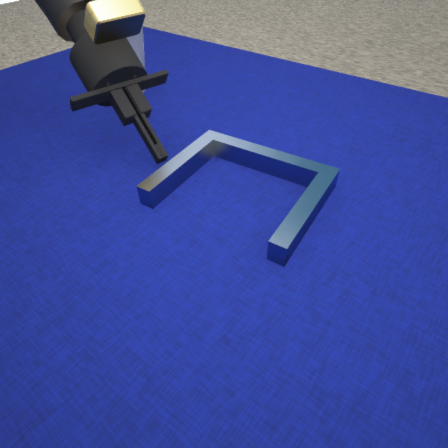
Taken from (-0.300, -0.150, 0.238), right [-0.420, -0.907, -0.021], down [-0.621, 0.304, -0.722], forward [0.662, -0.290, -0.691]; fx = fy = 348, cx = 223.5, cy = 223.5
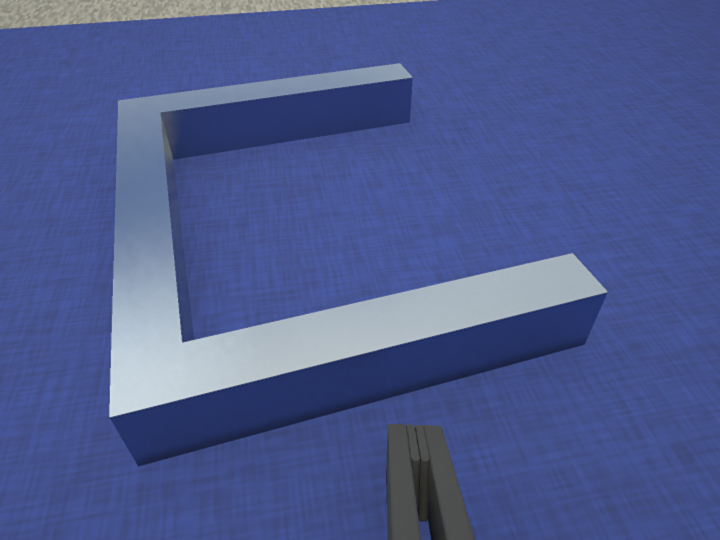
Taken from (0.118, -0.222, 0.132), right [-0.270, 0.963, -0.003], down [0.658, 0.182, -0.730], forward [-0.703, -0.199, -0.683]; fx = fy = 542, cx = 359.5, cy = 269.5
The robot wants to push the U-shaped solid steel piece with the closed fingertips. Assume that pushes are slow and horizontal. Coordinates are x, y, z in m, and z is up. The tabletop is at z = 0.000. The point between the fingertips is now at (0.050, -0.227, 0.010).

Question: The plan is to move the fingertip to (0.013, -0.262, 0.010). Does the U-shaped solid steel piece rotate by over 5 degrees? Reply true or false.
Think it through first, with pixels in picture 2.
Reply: The push goes from (413, 452) to (325, 314).
In picture 2, it goes mostly up.
The center of mass is at (259, 210). Projected to the push's height, it's at (260, 214).
The push's line passes through the center of mass.
Pushing up, through the center of mass, slides it with almost no turn.
Answer: false

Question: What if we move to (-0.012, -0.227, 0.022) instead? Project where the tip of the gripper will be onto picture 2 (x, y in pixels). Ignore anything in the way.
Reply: (456, 252)

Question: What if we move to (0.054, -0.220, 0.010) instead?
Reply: (441, 472)
